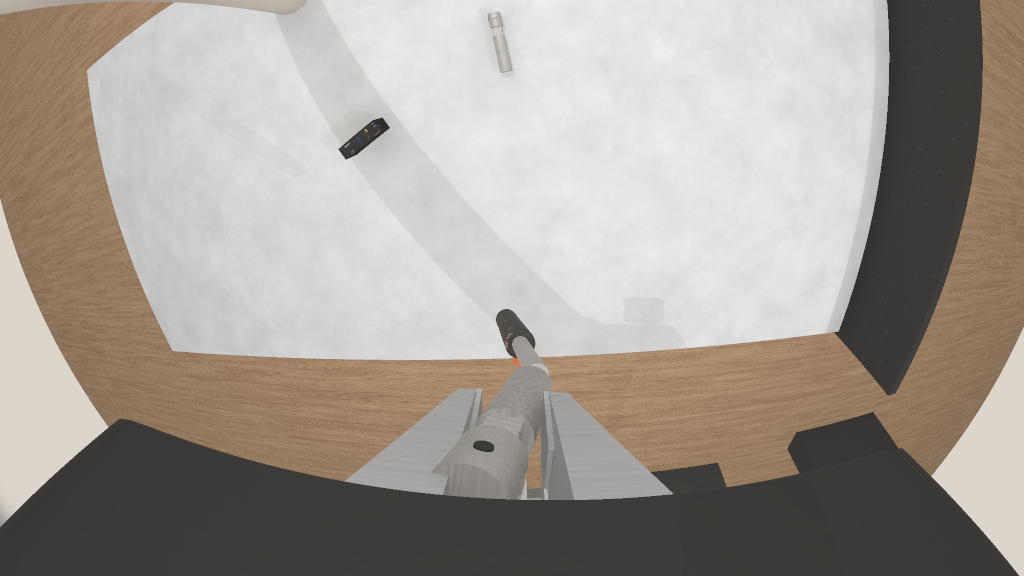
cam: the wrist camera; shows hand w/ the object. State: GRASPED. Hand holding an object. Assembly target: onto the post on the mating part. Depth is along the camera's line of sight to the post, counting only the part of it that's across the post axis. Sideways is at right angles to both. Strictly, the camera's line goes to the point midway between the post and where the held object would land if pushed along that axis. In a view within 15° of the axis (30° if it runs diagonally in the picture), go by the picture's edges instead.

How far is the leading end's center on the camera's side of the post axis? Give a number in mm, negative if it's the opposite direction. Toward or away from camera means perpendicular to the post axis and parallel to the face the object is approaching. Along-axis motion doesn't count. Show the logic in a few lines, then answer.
Leading end at (530, 386), post at (537, 375)
Gap along the axis ≈ 14.9 mm
Pushed straight on, it lands at (524, 373)
Its miss has a component of 7.1 px towards the camera
Scale that way ≈ 2.87 px/mm
Offset = 7.1 / 2.87 = 2.5 mm
So: +2.5

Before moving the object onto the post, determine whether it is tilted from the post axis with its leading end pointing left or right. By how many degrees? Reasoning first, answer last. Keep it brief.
Leading end at (530, 386)
50 mm back along its center line: (490, 459)
If it were straight, that would be at (566, 466)
The difference has a component of 63.7 px left
At about 5.68 px/mm, that's 63.7 / 5.68 = 11.2 mm
Its back end leans asin(11.2 / 50) = 13° that way, so its leading end points right
So: right, 13 deg

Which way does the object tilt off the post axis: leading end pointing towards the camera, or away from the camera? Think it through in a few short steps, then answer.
Leading end at (530, 386)
50 mm back along its center line: (490, 459)
If it were straight, that would be at (566, 466)
The difference has a component of 34.1 px towards the camera
At about 4.92 px/mm, that's 34.1 / 4.92 = 6.9 mm
Its back end leans asin(6.9 / 50) = 8° that way, so its leading end points away from the camera
So: away

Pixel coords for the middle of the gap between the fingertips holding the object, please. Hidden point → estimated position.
(512, 409)

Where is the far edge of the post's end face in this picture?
(542, 383)

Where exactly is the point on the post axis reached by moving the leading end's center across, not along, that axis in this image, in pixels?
(545, 388)
